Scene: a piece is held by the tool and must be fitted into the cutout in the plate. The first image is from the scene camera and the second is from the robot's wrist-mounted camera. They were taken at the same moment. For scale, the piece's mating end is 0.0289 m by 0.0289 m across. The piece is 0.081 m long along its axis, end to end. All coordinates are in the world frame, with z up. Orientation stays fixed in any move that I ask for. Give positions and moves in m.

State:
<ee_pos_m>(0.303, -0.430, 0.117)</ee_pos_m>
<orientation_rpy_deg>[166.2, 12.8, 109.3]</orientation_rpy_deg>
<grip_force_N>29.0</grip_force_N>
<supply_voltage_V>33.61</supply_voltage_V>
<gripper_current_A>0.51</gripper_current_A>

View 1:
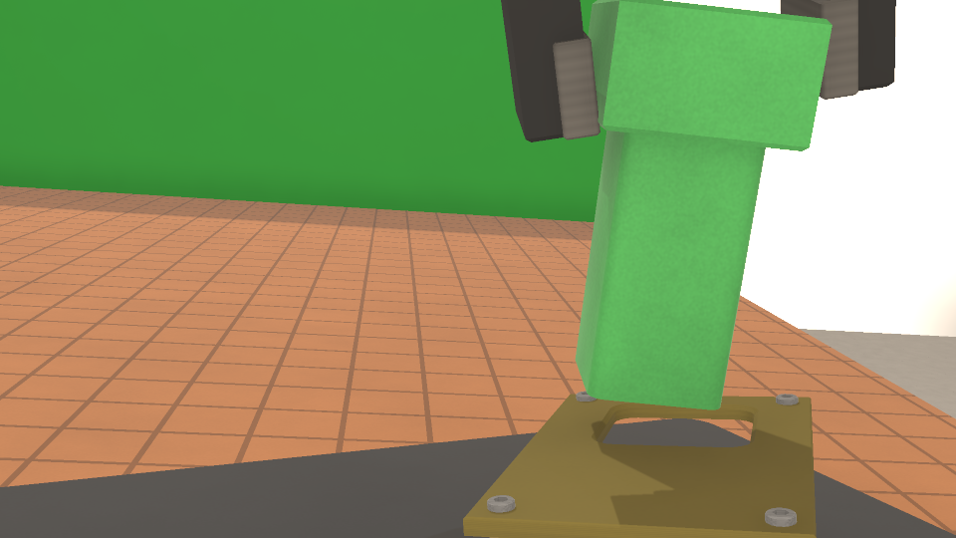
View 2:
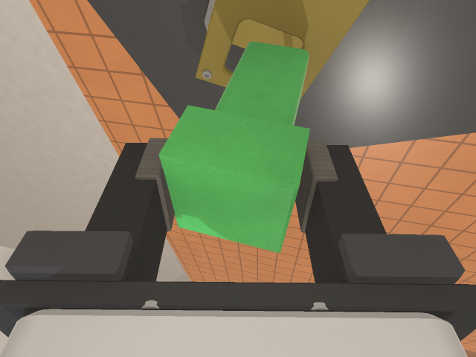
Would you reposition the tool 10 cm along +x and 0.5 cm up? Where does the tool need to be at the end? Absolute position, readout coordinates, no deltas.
(0.403, -0.430, 0.122)
